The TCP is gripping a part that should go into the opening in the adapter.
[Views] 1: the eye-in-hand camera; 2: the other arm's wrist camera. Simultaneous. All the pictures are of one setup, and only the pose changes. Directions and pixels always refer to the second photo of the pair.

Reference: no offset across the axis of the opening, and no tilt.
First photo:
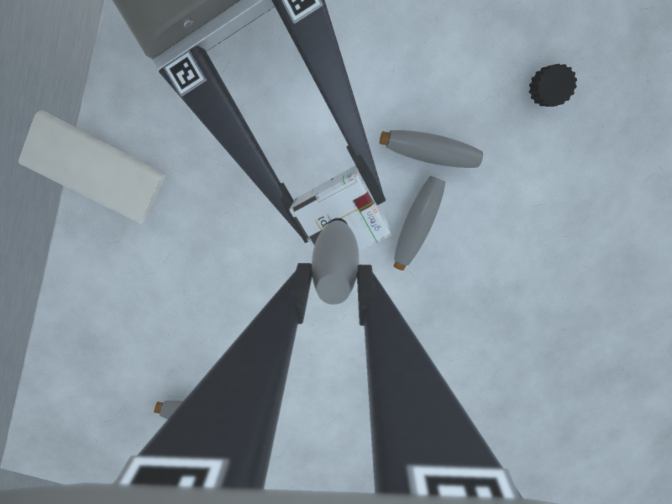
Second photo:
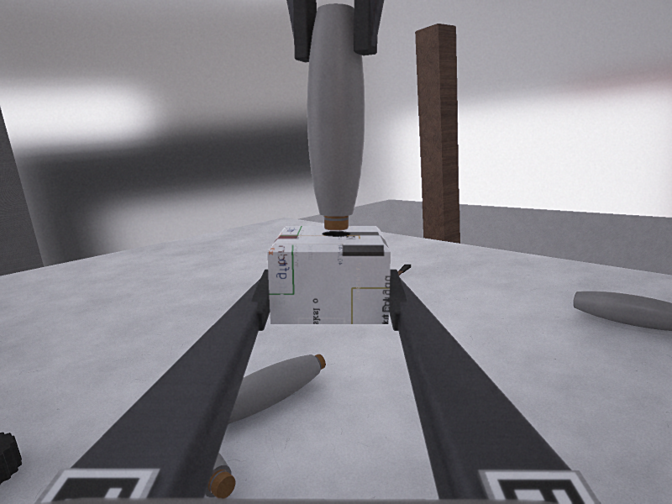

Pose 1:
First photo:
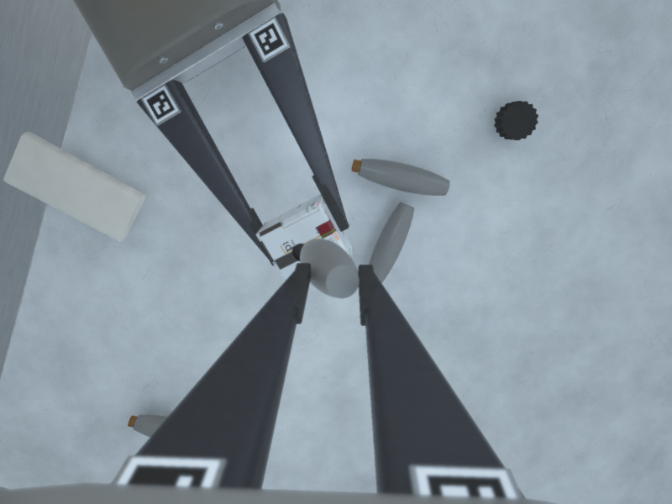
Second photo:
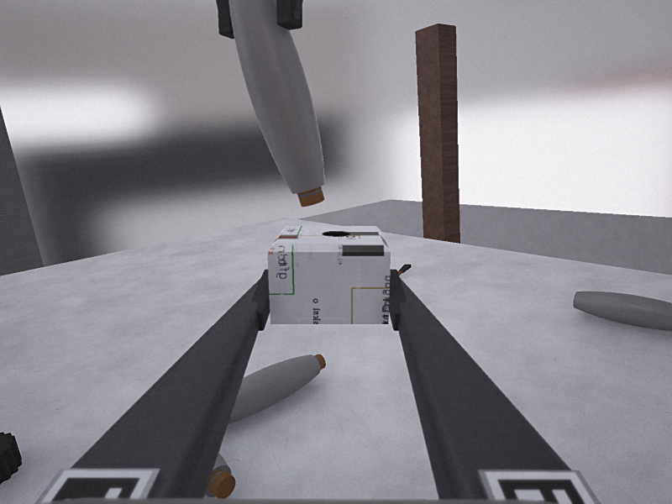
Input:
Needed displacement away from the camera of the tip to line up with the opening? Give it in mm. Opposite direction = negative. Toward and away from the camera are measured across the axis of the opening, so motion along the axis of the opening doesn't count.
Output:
1
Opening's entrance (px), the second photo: (336,233)
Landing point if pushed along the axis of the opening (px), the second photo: (313,234)
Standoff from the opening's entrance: 12 mm

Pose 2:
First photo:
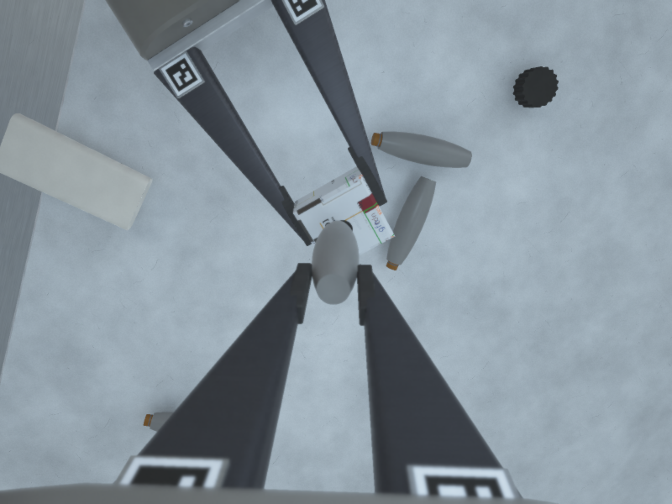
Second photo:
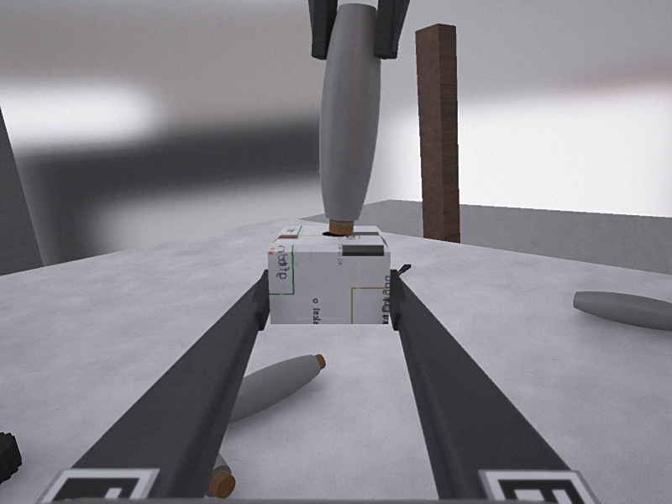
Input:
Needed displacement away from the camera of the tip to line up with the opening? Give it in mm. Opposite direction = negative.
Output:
2
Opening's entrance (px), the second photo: (336,233)
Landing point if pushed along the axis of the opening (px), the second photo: (340,234)
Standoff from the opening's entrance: 1 mm

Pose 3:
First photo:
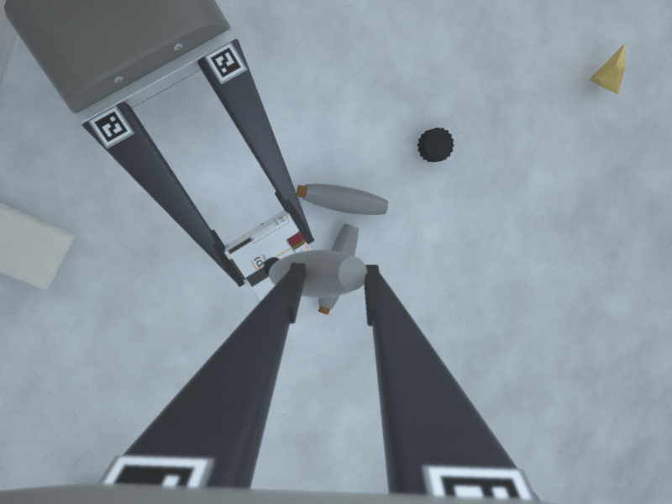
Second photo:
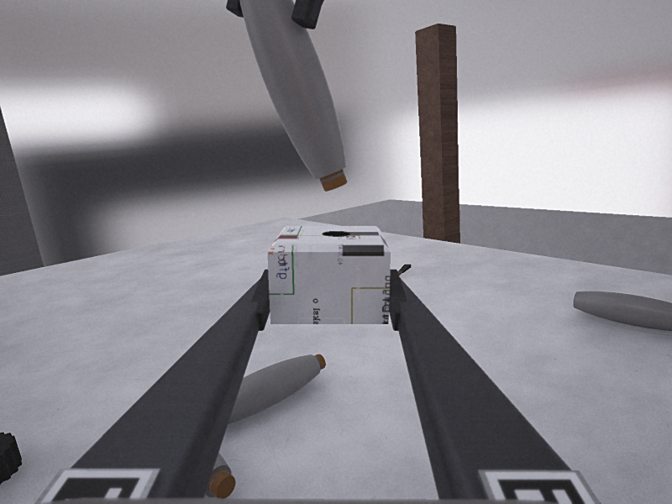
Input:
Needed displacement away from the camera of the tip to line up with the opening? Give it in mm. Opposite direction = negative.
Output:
0
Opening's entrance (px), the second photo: (336,233)
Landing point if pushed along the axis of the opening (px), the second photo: (336,233)
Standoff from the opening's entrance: 18 mm

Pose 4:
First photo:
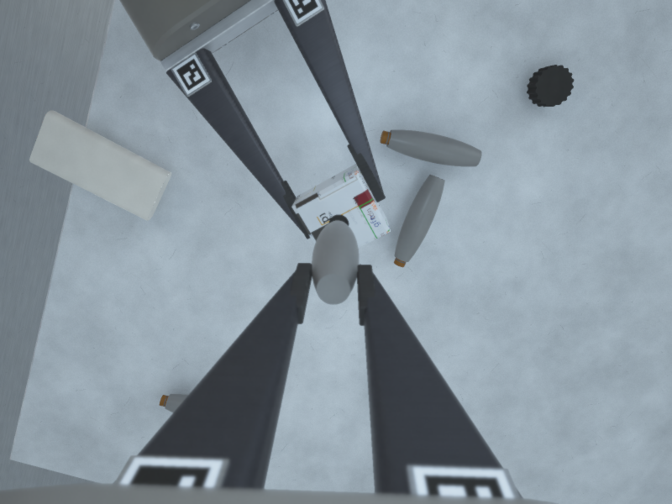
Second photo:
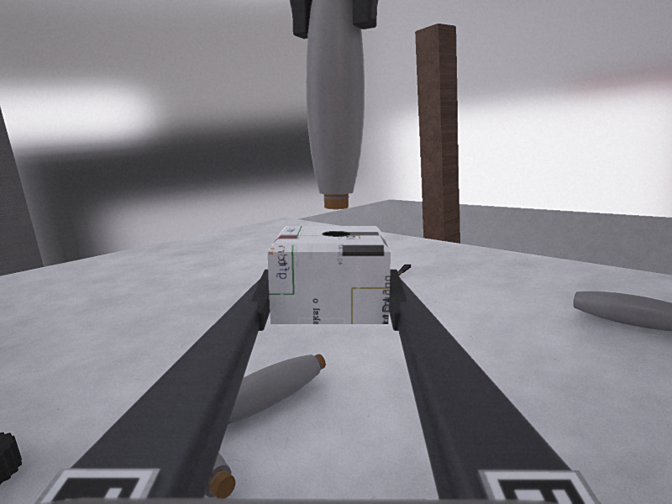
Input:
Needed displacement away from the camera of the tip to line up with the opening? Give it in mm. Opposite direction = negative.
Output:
0
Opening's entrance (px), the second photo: (336,233)
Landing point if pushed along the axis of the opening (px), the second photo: (336,233)
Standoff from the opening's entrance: 10 mm
